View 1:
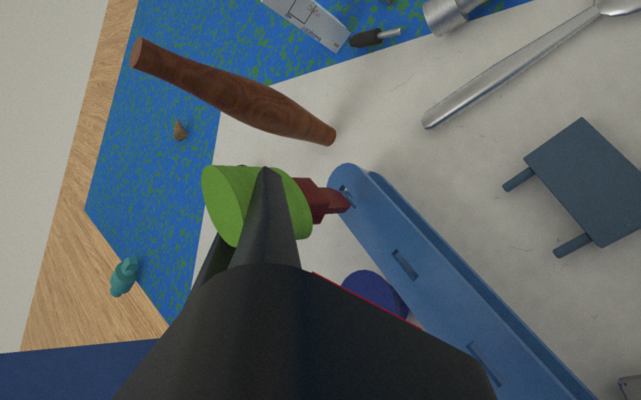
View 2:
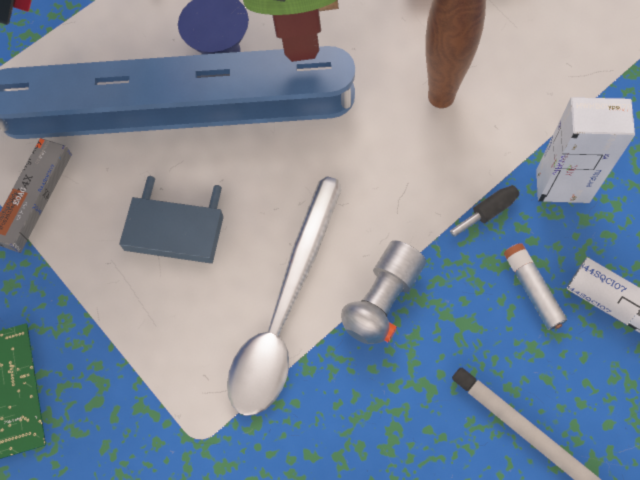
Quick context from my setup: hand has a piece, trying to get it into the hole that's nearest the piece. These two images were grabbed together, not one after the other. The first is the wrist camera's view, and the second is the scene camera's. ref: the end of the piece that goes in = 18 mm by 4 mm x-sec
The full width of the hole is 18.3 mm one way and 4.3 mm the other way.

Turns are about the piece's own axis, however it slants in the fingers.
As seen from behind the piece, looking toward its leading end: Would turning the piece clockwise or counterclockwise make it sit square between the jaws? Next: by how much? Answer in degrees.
9° clockwise
